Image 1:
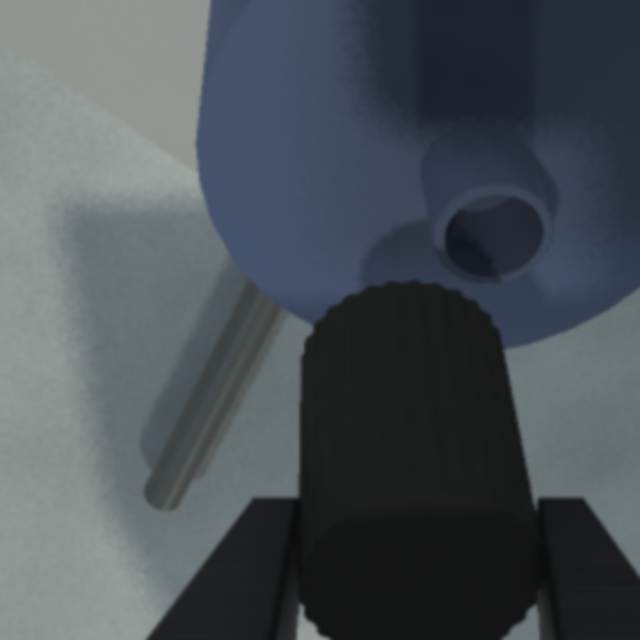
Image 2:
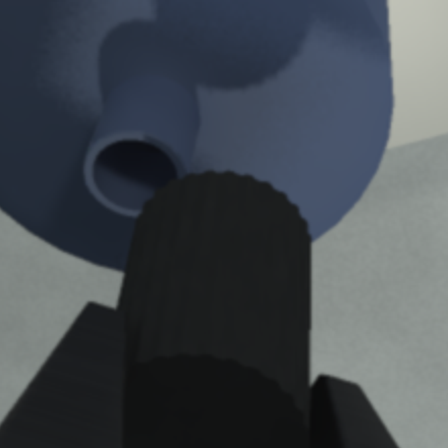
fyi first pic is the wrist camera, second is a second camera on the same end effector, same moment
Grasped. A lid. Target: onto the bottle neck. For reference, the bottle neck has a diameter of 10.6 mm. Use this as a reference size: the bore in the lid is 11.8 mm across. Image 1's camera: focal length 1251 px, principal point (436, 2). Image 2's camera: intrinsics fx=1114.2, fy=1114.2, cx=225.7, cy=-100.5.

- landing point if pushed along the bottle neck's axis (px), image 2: (232, 177)
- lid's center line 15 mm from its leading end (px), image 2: (206, 374)
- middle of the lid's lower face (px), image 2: (222, 242)
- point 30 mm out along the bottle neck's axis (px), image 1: (566, 519)
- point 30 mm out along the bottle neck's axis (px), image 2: (63, 424)
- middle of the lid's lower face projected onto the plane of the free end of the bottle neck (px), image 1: (392, 285)
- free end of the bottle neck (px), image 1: (494, 236)
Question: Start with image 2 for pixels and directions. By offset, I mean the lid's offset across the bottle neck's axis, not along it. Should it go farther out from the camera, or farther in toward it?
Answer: Farther out from the camera, 2.5 mm.
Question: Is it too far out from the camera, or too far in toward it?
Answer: Too far in toward the camera, 2.5 mm.
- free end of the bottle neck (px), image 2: (134, 175)
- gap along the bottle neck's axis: 9.5 mm
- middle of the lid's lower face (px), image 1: (402, 361)
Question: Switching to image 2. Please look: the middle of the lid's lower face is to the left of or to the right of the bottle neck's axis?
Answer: right
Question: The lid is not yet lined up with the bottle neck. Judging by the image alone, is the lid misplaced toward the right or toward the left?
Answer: Toward the right
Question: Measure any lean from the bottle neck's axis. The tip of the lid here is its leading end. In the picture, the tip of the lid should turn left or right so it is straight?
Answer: right
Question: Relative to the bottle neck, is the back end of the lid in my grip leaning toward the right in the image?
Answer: Yes
